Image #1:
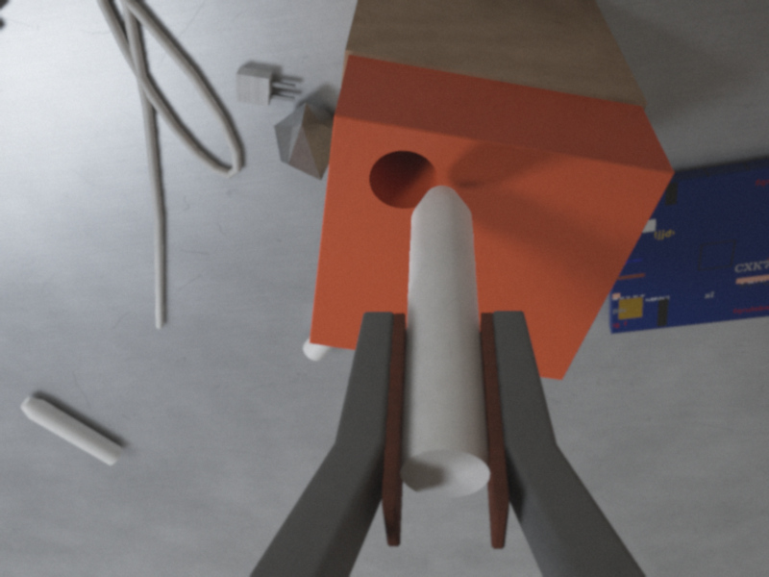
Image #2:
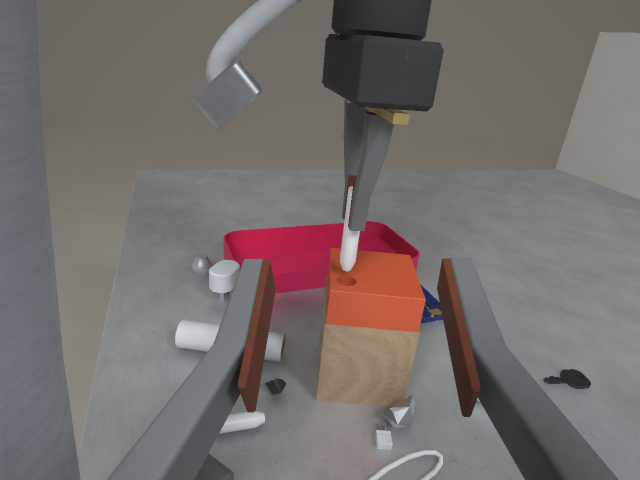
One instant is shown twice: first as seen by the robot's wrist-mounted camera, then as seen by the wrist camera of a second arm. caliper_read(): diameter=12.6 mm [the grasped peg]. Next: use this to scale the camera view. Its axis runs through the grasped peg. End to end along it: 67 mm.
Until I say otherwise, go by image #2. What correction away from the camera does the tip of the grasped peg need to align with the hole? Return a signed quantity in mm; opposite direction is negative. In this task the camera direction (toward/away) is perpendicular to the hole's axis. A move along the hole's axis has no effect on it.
-8.4
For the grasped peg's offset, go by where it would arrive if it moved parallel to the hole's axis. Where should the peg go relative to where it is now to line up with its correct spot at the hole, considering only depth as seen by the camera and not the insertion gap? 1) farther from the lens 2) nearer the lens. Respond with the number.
2
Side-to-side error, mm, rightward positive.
-1.4 mm
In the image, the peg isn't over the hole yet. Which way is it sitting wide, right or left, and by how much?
Left, 1.4 mm
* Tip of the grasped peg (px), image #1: [441, 199]
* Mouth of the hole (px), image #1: [403, 180]
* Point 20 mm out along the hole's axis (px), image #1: [399, 236]
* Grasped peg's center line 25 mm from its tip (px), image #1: [442, 276]
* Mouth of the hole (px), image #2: [346, 280]
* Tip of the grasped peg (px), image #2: [346, 269]
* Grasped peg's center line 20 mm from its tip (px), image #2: [349, 246]
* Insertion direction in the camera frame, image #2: [-0.09, 0.90, 0.42]
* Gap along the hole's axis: 5.8 mm
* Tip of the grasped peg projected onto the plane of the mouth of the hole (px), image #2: [345, 275]
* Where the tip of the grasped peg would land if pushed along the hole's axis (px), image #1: [441, 184]
